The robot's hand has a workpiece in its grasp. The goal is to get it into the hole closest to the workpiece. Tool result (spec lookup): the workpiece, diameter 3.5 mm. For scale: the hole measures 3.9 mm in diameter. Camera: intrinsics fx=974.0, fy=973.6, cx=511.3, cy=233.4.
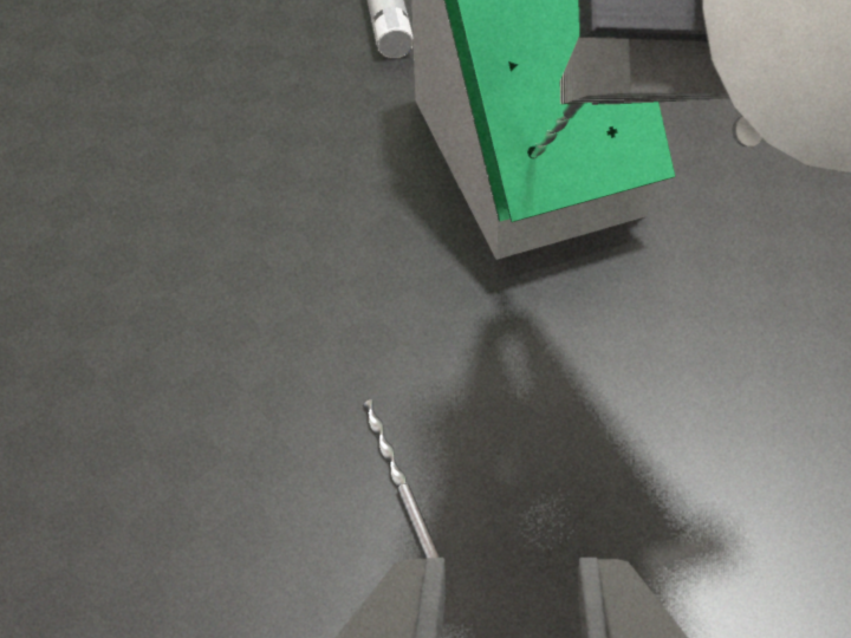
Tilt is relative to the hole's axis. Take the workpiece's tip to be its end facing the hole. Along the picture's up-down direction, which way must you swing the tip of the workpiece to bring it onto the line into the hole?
Upward

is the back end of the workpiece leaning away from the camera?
yes

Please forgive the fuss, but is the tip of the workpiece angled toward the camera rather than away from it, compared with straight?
Yes
